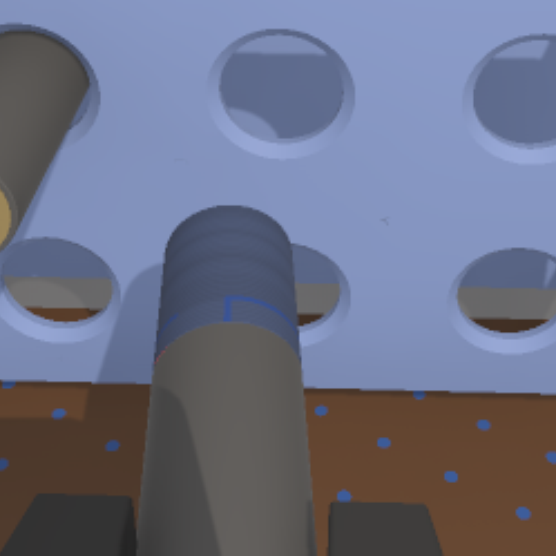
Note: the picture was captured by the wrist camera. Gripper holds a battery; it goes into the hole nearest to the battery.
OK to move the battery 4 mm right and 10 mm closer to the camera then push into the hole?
Not yet. Tilt the battery's rear end 6° left, pivoting on its leading end. Then make that move, and slide it straight in.
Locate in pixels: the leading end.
(228, 255)
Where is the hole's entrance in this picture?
(280, 96)
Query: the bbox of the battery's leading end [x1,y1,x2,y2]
[164, 203, 291, 305]
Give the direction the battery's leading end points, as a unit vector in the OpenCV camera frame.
[-0.10, -0.42, 0.90]
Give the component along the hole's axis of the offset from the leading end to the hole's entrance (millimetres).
31
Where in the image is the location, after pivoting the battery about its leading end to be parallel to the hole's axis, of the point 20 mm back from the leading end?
(209, 357)
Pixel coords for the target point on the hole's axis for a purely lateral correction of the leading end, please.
(264, 204)
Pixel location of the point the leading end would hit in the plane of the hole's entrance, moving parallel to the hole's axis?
(250, 141)
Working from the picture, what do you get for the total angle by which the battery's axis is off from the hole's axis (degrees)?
7
